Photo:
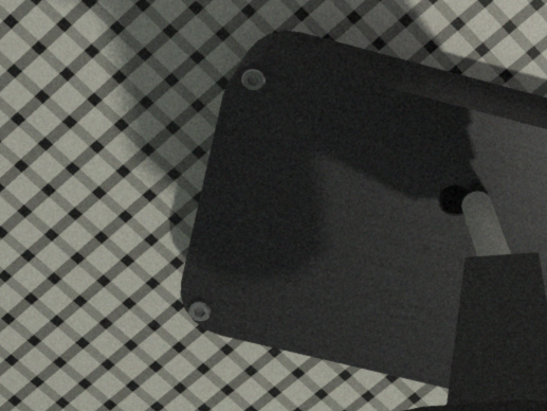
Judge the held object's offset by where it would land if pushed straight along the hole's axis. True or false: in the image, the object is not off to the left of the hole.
True
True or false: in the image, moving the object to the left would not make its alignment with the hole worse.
True
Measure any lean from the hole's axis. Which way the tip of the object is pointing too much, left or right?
It points too much to the left.
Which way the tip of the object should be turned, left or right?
It should be turned to the right.
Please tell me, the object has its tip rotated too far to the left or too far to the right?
Too far to the left.
